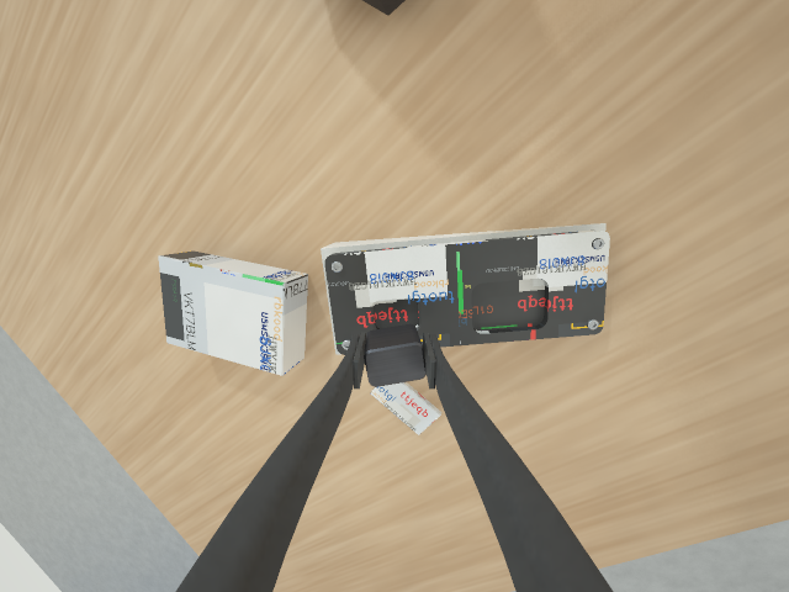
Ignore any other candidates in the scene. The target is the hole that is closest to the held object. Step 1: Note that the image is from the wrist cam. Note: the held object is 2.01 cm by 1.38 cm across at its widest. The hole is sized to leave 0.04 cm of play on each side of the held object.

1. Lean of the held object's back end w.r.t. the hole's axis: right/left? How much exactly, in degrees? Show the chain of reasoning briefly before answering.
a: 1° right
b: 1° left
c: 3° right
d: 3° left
Leading end at (392, 342)
20 mm back along its center line: (395, 365)
If it were straight, that would be at (392, 366)
The difference has a component of 3.1 px right
At about 3.0 px/mm, that's 3.1 / 3.0 = 1.0 mm
Its back end leans asin(1.0 / 20) = 3° that way, so its leading end points left
Final answer: c
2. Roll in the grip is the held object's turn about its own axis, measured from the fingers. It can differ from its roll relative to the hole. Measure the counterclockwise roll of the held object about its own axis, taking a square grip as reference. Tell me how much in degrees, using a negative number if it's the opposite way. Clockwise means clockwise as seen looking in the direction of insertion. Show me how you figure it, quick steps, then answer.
Across its leading end, its midline runs from (369, 346) to (416, 338)
Square in the fingers, that would run from (369, 343) to (416, 342)
So it's rolled about 9° counterclockwise
Final answer: +9
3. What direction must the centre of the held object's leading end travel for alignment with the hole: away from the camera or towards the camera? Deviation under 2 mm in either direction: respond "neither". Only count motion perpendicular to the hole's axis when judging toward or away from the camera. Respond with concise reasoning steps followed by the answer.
Leading end at (392, 342), hole at (396, 316)
Gap along the axis ≈ 24.7 mm
Pushed straight in, it lands at (393, 322)
Its miss has a component of 6.3 px away from the camera
Scale that way ≈ 2.03 px/mm
Offset = 6.3 / 2.03 = 3.1 mm
Final answer: Towards
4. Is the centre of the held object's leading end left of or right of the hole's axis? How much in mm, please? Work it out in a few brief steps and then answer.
Leading end at (392, 342), hole at (396, 316)
Gap along the axis ≈ 24.7 mm
Pushed straight in, it lands at (393, 322)
Its miss has a component of 3.4 px left
Scale that way ≈ 2.13 px/mm
Offset = 3.4 / 2.13 = 1.6 mm
Final answer: 1.6 mm left
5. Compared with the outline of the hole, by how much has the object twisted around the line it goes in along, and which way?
Anticlockwise, 4°.
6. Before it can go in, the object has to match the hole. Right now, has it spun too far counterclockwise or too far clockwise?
counterclockwise
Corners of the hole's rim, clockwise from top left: (372, 303), (417, 299), (419, 329), (376, 332)
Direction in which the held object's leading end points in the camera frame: [-0.05, -0.24, 0.97]
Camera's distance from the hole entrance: 14.9 cm
